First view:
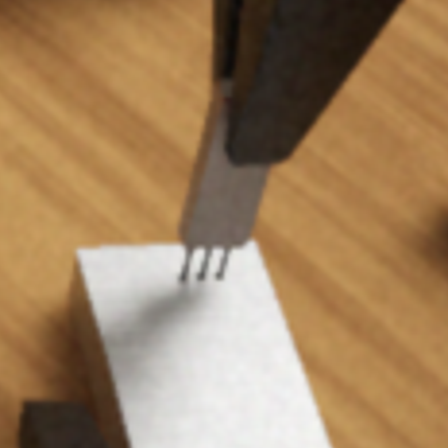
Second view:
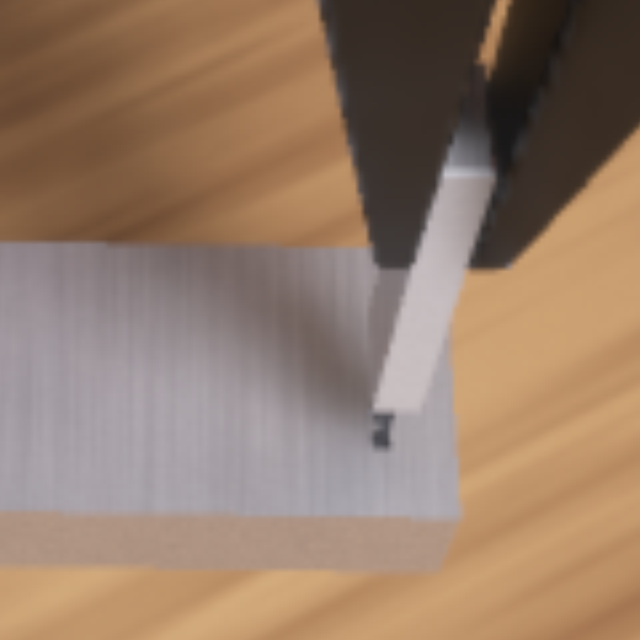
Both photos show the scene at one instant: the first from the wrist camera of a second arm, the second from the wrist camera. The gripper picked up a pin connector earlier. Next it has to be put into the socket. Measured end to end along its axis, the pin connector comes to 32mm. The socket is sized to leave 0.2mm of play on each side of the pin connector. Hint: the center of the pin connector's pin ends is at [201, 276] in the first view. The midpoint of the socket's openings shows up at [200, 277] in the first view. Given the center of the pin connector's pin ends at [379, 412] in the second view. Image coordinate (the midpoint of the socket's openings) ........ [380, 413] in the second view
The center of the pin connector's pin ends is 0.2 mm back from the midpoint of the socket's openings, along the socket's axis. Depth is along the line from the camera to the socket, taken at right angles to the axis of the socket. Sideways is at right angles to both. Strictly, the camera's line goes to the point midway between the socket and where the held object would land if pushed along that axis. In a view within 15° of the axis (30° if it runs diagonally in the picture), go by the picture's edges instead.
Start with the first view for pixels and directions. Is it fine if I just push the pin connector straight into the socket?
Yes. It's lined up and straight, so push it straight in.
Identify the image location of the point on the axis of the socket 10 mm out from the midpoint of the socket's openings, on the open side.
[216, 221]
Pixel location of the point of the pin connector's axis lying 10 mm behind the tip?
[217, 221]
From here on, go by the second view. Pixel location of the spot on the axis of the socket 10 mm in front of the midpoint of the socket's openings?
[401, 335]
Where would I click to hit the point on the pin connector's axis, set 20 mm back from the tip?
[427, 242]
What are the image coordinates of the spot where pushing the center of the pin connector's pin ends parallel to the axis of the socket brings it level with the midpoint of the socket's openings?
[379, 413]
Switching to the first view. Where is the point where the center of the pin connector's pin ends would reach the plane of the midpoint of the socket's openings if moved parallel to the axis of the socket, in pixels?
[201, 277]
